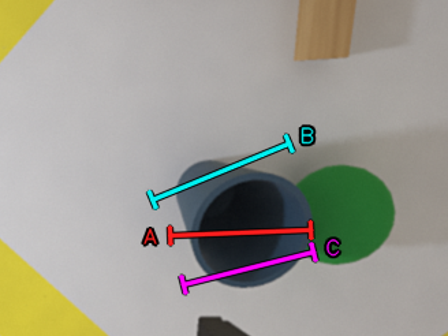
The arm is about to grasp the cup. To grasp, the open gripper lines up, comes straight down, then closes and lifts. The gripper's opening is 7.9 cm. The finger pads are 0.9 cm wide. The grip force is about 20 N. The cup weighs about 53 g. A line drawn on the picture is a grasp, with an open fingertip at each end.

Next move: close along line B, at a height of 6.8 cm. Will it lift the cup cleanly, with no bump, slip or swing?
No.
